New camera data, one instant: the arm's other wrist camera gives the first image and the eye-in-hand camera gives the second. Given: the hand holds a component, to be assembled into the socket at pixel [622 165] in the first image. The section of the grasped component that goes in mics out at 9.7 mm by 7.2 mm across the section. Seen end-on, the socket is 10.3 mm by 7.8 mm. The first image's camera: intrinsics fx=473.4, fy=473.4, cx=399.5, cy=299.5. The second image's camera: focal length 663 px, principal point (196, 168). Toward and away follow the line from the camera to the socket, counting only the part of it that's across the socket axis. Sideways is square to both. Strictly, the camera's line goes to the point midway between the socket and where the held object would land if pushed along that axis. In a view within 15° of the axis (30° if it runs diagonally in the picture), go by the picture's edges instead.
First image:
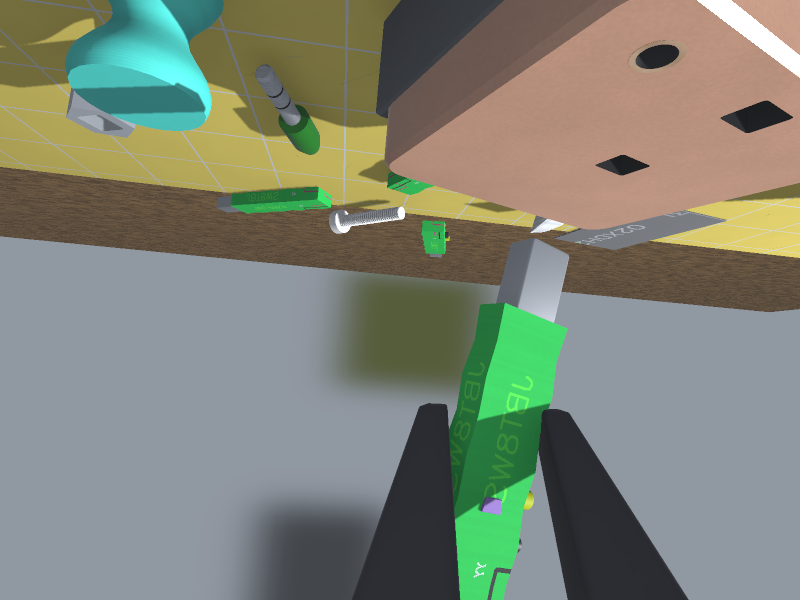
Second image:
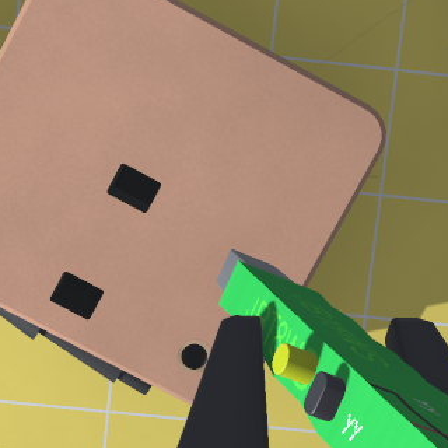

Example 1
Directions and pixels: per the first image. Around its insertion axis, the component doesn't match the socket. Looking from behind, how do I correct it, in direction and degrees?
Clockwise by 4°
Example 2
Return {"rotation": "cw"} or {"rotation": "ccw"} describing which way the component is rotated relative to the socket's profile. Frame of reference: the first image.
{"rotation": "ccw"}
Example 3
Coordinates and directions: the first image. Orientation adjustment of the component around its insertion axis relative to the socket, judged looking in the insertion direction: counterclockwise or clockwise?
clockwise
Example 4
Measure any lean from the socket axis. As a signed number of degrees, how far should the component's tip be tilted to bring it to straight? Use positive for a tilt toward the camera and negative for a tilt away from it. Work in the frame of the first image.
+7°
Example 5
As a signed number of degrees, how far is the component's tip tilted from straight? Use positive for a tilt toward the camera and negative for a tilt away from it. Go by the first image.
-7°
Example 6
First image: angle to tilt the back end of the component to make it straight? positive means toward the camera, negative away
-7°
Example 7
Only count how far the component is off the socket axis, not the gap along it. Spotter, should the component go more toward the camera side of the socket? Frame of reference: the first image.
No
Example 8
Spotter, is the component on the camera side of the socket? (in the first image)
Yes
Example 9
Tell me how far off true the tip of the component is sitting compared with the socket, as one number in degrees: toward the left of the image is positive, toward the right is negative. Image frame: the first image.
-10°
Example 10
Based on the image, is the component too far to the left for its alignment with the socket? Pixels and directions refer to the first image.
Yes
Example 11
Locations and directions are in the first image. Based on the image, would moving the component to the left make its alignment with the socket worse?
Yes
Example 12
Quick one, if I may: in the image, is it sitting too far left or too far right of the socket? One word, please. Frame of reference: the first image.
left
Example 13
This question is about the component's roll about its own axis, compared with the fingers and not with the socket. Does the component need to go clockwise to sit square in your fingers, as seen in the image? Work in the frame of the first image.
No
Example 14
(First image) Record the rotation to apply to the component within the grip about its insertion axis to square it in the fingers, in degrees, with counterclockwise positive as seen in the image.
+24°
